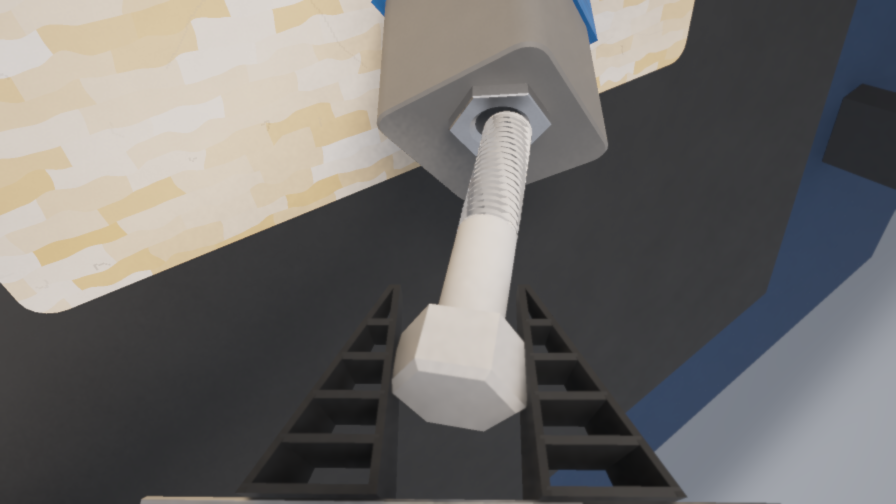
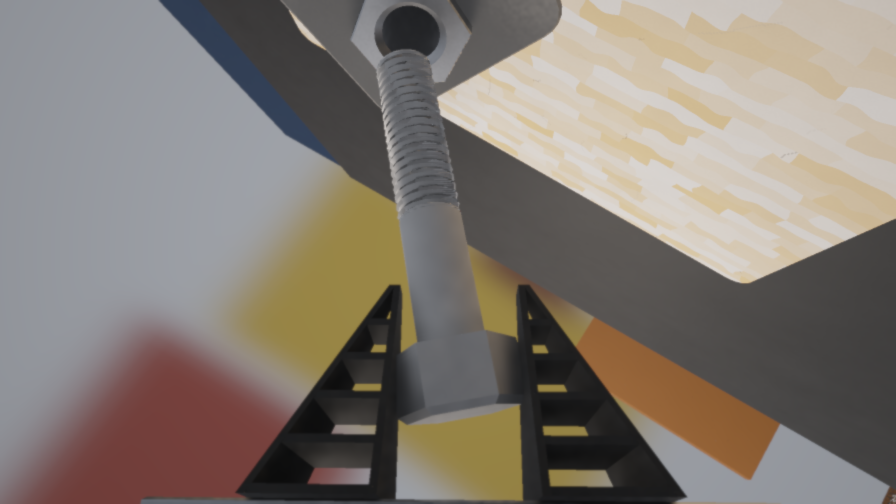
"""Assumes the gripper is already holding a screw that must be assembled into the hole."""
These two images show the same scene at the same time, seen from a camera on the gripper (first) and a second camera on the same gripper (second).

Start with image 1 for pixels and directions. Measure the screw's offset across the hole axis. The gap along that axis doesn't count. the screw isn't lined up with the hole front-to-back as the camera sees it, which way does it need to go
back, away from the camera

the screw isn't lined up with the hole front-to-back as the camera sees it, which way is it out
forward, toward the camera

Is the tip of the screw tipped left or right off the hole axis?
Right

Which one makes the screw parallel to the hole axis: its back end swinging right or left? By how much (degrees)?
Right, 9.1 degrees

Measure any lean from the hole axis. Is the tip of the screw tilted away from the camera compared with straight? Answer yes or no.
yes

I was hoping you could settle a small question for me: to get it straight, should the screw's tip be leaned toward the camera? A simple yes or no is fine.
Yes
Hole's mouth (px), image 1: (499, 127)
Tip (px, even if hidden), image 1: (508, 131)
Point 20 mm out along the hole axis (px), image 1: (502, 176)
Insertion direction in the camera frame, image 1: [-0.01, -0.89, 0.46]
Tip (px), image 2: (403, 68)
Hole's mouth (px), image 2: (410, 37)
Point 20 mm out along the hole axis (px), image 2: (405, 79)
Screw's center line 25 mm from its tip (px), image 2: (416, 142)
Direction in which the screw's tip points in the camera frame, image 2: [-0.17, -0.91, 0.38]
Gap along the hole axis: 6.4 mm
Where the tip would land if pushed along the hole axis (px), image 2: (405, 55)
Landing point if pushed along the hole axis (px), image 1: (506, 116)

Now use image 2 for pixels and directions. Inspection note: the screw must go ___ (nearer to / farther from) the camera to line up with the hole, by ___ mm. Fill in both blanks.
Nearer to, 5.9 mm

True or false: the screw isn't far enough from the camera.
False

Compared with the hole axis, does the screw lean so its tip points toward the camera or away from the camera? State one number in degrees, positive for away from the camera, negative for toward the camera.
-13.0

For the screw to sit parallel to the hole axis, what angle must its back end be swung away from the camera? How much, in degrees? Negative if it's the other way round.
-13.0
